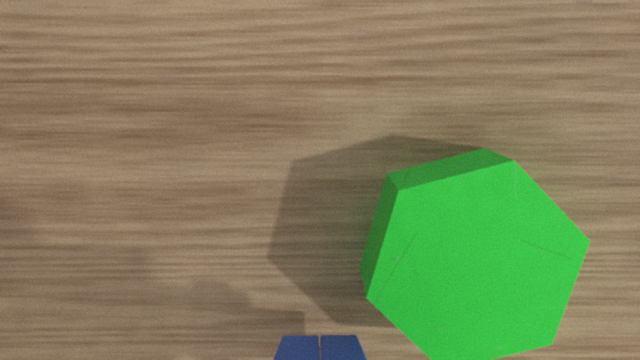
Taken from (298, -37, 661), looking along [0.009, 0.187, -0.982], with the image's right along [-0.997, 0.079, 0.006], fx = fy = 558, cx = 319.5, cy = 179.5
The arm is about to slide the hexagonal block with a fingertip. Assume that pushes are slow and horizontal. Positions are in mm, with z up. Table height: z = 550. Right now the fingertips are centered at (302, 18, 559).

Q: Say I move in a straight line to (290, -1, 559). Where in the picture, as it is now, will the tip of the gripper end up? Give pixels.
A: (374, 260)

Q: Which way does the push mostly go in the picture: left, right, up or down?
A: up

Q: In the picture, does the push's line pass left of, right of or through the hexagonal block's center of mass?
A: Left of it

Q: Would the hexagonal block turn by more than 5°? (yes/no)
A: yes

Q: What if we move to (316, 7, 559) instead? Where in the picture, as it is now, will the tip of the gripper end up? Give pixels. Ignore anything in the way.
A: (244, 312)
